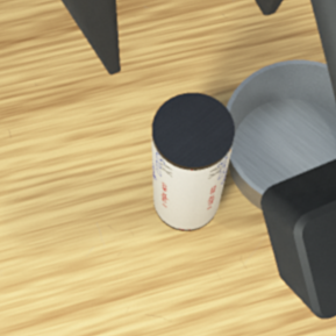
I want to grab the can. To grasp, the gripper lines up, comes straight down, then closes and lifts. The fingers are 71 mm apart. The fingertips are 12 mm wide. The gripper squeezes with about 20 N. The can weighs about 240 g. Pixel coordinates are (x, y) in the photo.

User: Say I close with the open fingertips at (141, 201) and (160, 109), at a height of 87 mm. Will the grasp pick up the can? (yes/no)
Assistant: no
